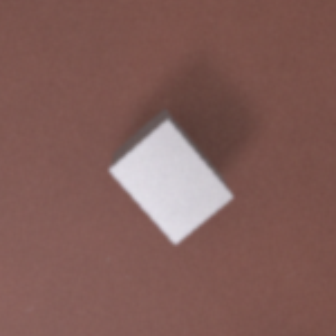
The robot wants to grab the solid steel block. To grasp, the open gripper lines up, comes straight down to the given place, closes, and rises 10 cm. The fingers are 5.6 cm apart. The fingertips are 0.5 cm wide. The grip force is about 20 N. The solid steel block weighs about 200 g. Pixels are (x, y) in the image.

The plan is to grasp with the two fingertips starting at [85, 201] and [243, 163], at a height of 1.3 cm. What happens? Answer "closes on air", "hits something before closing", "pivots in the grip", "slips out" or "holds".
holds
